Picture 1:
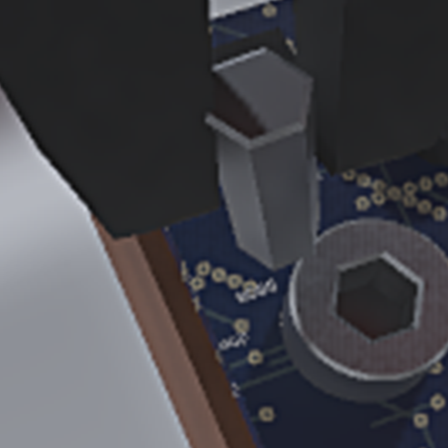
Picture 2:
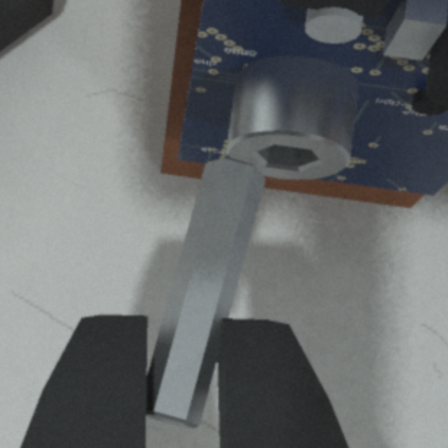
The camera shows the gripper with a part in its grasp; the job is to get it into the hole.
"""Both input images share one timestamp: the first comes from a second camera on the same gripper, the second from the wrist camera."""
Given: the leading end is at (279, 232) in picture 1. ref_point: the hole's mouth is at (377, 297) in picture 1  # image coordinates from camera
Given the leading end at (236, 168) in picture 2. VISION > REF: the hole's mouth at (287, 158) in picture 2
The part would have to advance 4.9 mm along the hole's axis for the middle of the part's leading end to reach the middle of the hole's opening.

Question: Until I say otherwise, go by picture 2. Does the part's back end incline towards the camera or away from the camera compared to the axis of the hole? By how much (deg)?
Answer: towards, 1°

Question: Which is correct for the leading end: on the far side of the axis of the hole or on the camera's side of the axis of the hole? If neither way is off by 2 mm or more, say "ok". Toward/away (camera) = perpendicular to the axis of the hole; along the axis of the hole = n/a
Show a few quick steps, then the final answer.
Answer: Picture 2: leading end at (236, 168), hole at (287, 158)
Picture 1: leading end at (279, 232), hole at (377, 297)
Let g be the gap along the axis, d the offset away from picture 2's camera, and s the offset to the right in picture 2
s ≈ -5.9 mm
In picture 2 it looks 1.6 mm out along the axis: 0.93 g + 0.36 d + 0.01 s = 1.6
In picture 1 it looks -9.9 mm across the axis (right is positive): 0.82 d + 0.57 s = -9.9
Solving: g = 4.9 mm, d = -8.0 mm
Answer: camera's side

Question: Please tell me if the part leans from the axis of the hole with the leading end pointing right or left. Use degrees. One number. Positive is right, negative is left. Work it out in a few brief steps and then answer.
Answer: Leading end at (236, 168)
30 mm back along its center line: (169, 413)
If it were straight, that would be at (202, 420)
The difference has a component of 33.9 px left
At about 8.82 px/mm, that's 33.9 / 8.82 = 3.8 mm
Its back end leans asin(3.8 / 30) = 7° that way, so its leading end points right
Answer: 7

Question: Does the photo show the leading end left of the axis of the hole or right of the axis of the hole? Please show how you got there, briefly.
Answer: Leading end at (236, 168), hole at (287, 158)
Gap along the axis ≈ 4.9 mm
Pushed straight in, it lands at (241, 128)
Its miss has a component of 48.9 px left
Scale that way ≈ 8.25 px/mm
Offset = 48.9 / 8.25 = 5.9 mm
Answer: left
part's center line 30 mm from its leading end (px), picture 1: (257, 100)
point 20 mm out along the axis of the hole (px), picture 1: (418, 223)
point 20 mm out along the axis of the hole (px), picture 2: (267, 313)
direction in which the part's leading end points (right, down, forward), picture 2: [0.27, -0.96, 0.12]
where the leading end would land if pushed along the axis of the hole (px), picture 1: (275, 250)
